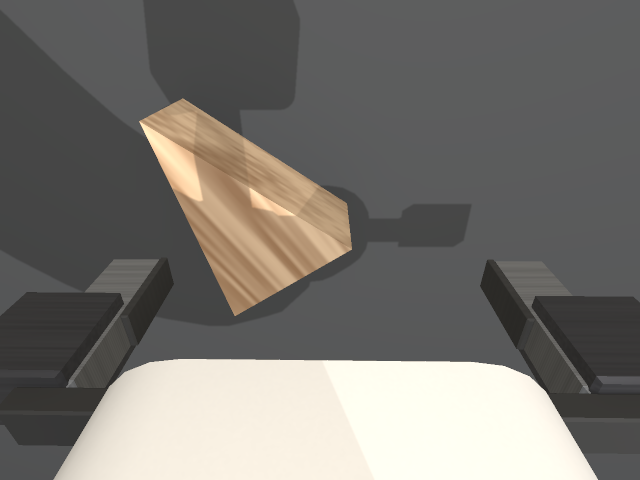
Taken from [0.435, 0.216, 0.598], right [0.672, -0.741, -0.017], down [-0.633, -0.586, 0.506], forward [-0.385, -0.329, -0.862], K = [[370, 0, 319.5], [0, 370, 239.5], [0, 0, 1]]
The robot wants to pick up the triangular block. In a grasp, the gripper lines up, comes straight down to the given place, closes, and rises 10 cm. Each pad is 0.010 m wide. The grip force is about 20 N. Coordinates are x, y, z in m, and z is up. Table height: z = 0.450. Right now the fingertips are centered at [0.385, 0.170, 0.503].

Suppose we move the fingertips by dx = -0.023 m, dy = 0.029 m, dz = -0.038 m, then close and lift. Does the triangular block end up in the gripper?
Yes.

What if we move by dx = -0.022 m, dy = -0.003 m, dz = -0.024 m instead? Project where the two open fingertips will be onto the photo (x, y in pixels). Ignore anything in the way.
[172, 273] and [419, 274]

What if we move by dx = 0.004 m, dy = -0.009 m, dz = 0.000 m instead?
[200, 278] and [509, 280]

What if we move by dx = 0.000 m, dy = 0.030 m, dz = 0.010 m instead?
[60, 231] and [427, 232]

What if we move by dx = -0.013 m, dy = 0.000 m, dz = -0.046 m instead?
[194, 227] and [418, 228]

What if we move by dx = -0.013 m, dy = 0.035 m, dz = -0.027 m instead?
[95, 195] and [366, 195]

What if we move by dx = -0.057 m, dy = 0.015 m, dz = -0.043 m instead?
[113, 272] and [325, 273]

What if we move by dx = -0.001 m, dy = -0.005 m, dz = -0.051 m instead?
[221, 210] and [444, 211]
